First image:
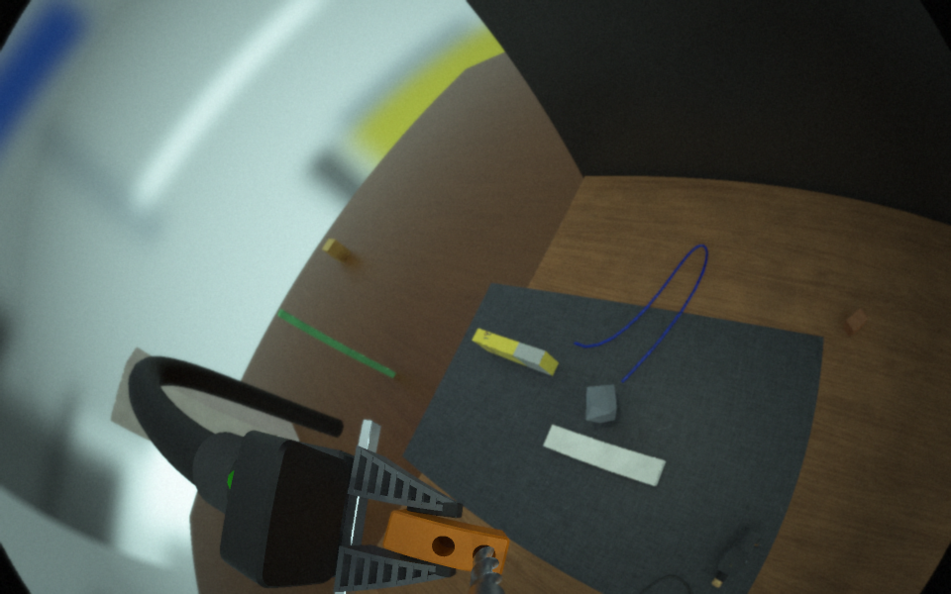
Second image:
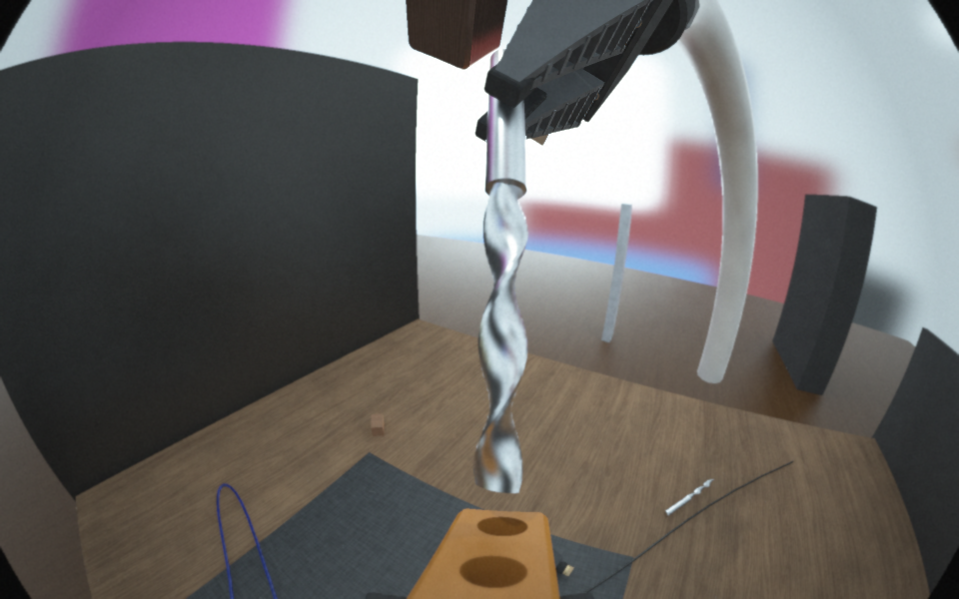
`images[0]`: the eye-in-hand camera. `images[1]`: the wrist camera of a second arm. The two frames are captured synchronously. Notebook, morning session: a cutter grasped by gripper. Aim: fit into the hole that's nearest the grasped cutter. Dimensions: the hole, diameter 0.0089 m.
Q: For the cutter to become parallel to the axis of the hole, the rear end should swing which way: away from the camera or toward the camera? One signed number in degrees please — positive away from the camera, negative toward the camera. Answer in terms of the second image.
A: 1

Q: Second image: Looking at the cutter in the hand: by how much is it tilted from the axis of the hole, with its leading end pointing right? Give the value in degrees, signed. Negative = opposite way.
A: 0

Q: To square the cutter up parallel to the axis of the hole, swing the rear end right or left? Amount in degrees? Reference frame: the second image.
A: 0°

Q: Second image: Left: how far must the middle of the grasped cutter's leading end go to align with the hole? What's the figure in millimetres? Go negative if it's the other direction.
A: -1.3

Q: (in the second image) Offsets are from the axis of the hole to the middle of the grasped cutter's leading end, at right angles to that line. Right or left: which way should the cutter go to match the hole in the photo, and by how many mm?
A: Right, 1.3 mm
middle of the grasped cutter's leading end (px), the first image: [485, 555]
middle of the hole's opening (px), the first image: [484, 555]
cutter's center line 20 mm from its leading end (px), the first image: [485, 566]
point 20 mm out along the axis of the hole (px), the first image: [485, 565]
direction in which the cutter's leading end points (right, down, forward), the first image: [0.03, 0.56, 0.83]
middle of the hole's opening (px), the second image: [502, 525]
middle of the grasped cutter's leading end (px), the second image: [496, 487]
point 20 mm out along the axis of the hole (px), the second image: [507, 418]
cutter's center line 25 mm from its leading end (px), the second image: [502, 345]
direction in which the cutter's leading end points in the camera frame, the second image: [-0.04, 0.97, -0.22]
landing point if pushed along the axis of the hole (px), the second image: [495, 525]
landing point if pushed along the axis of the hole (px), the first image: [485, 552]

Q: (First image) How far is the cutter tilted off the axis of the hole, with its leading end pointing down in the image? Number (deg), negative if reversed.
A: 0
